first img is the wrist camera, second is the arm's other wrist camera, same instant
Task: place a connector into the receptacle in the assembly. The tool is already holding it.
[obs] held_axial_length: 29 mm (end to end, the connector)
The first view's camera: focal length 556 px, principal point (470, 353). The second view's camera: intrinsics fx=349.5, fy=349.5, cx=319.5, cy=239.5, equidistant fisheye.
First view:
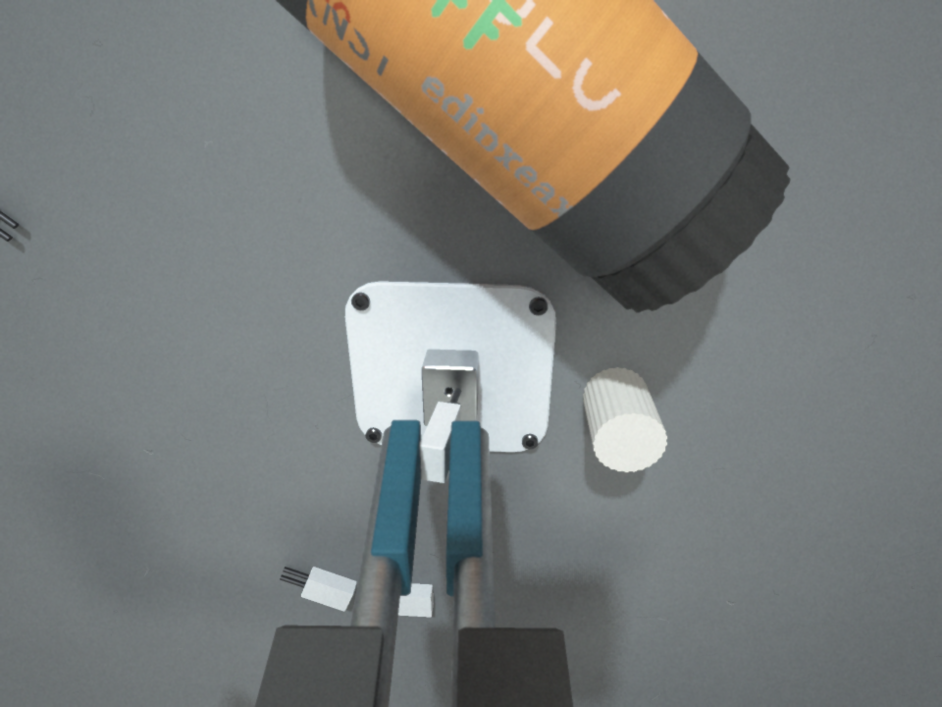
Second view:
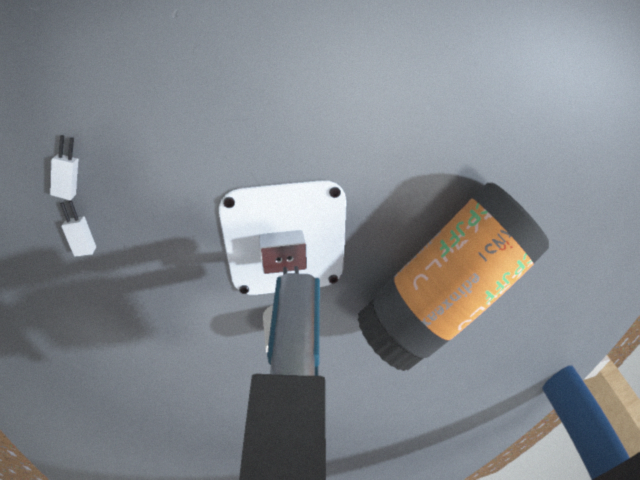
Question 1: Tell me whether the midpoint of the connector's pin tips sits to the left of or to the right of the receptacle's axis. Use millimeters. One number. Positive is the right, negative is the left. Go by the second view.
2.2
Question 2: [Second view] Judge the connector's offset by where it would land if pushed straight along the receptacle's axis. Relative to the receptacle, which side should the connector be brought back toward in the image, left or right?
Left
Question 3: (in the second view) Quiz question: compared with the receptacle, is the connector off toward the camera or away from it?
Away from it
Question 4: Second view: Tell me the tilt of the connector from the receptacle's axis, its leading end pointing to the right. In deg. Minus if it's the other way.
2.0
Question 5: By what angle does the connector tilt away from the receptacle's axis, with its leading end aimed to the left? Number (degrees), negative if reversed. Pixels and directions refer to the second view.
-2.0
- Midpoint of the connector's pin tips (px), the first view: (458, 398)
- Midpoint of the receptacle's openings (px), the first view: (449, 398)
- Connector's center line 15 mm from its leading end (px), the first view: (445, 430)
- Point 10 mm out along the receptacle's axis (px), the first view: (445, 418)
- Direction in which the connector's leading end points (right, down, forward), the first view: [0.20, -0.49, 0.85]
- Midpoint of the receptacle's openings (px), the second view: (284, 259)
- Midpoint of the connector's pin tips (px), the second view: (290, 268)
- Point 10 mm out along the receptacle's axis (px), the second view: (286, 273)
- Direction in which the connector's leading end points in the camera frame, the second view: [-0.13, -0.44, 0.89]
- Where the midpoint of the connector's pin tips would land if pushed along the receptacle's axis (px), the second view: (289, 263)
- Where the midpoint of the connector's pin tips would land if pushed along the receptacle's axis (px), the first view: (459, 392)
